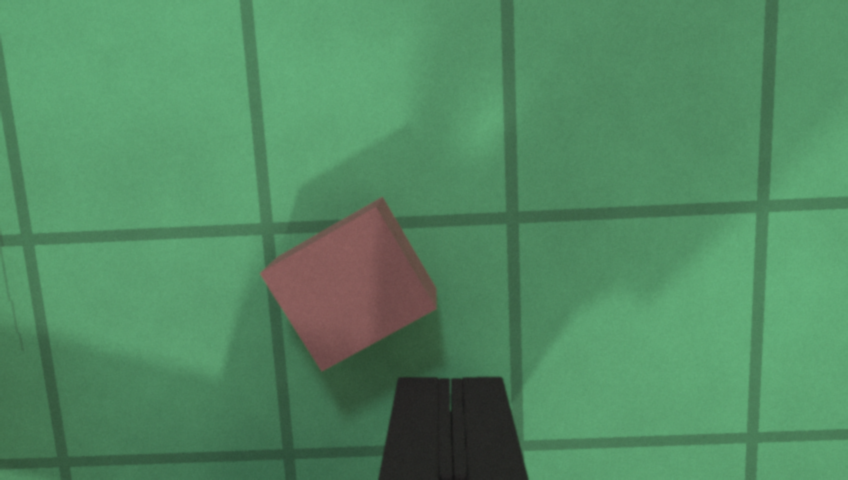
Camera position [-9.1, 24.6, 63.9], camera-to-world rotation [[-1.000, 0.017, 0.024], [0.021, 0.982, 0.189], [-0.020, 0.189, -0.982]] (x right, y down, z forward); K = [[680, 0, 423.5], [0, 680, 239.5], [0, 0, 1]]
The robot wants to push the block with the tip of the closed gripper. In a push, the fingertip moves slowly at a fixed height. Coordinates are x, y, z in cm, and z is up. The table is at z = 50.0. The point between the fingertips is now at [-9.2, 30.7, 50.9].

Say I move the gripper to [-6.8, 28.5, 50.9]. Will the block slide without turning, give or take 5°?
No
